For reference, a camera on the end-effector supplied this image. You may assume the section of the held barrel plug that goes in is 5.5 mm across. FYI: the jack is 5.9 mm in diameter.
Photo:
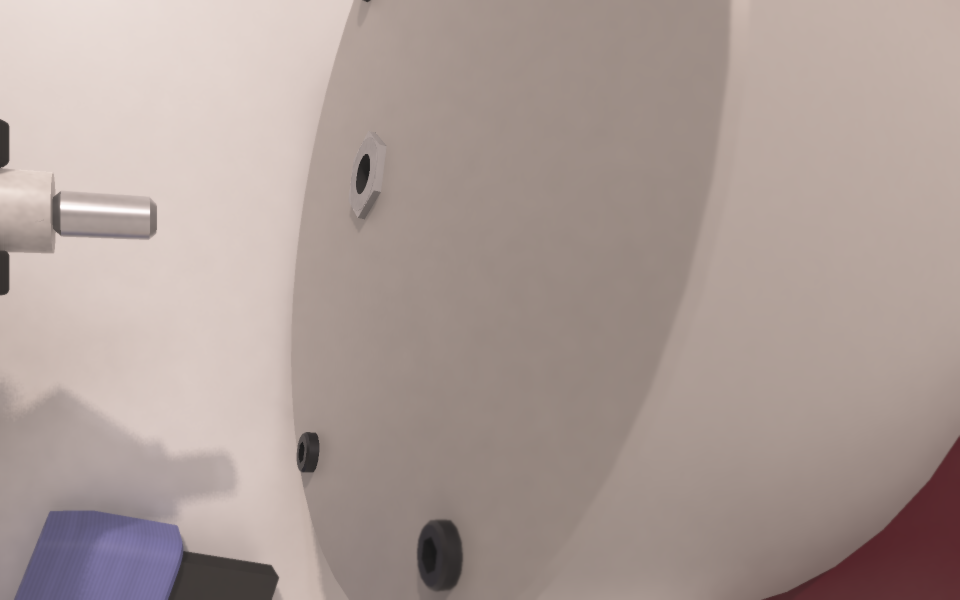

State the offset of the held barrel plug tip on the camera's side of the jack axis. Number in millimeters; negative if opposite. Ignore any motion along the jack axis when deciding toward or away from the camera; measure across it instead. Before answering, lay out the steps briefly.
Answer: Leading end at (156, 218), jack at (363, 174)
Gap along the axis ≈ 25.5 mm
Pushed straight in, it lands at (349, 251)
Its miss has a component of 0.3 px away from the camera
Scale that way ≈ 2.09 px/mm
Offset = 0.3 / 2.09 = 0.1 mm
Answer: -0.1

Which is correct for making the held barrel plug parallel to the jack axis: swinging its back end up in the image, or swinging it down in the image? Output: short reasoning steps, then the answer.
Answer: Leading end at (156, 218)
10 mm back along its center line: (63, 213)
If it were straight, that would be at (64, 203)
The difference has a component of 10.3 px down in the image
At about 8.34 px/mm, that's 10.3 / 8.34 = 1.2 mm
Its back end leans asin(1.2 / 10) = 7° that way, so its leading end points up in the image
Answer: Up

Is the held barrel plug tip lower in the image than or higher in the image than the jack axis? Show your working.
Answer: Leading end at (156, 218), jack at (363, 174)
Gap along the axis ≈ 25.5 mm
Pushed straight in, it lands at (349, 251)
Its miss has a component of 78.5 px down in the image
Scale that way ≈ 6.94 px/mm
Offset = 78.5 / 6.94 = 11.3 mm
Answer: Lower
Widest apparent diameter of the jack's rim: 41 px
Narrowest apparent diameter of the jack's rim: 12 px
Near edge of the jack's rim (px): (369, 174)
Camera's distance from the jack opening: 9.8 cm
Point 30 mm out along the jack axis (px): (129, 120)
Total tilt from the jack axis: 7 degrees
